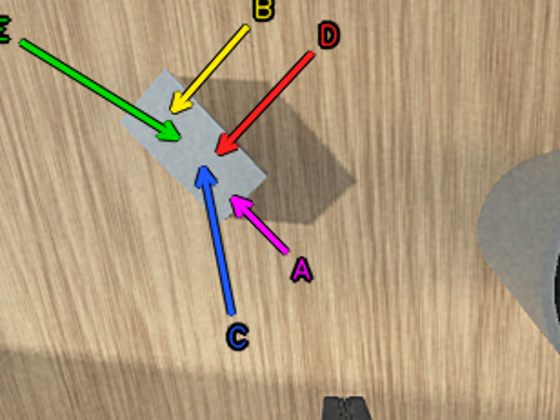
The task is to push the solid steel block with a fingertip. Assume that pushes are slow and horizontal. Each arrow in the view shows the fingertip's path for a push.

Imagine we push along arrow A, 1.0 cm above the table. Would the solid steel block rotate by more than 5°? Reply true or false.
false
